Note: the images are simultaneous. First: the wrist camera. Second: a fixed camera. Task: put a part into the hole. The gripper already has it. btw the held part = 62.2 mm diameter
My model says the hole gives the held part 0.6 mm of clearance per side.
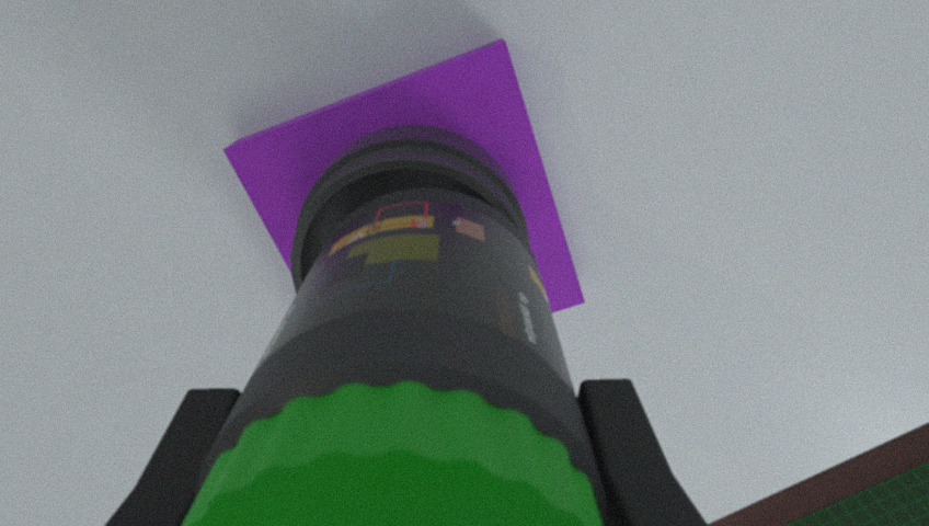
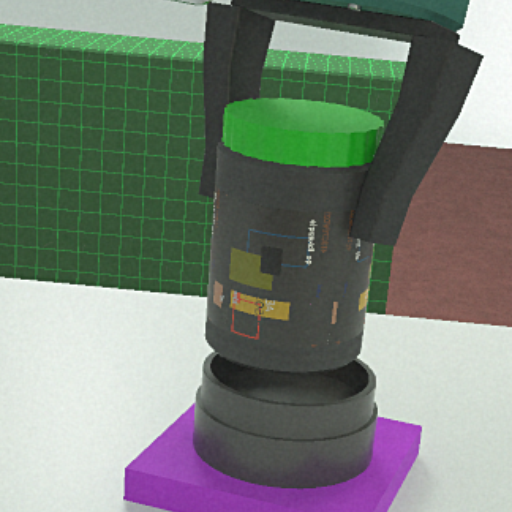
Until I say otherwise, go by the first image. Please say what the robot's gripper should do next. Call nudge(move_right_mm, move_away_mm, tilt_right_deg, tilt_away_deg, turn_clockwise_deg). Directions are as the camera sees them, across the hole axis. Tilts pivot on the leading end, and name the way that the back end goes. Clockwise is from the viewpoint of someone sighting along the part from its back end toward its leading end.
nudge(-5.8, -0.6, 1, 1, 0)
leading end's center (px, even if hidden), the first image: (428, 293)
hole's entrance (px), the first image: (410, 274)
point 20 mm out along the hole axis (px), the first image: (405, 309)
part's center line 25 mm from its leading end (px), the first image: (423, 342)
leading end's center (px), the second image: (282, 344)
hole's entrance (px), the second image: (289, 370)
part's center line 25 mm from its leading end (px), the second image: (288, 285)
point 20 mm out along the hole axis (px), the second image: (294, 323)
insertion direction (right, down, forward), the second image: [-0.09, 0.93, 0.36]
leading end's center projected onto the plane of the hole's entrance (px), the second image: (280, 365)
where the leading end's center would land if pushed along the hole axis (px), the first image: (429, 278)
